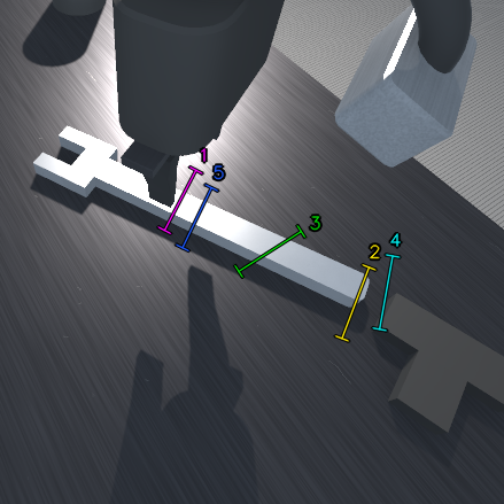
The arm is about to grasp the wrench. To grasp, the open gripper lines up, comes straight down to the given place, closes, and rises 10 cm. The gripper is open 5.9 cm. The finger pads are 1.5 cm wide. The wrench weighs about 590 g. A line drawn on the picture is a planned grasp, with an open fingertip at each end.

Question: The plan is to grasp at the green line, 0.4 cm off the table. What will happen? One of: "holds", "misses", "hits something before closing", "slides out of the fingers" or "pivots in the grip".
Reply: pivots in the grip
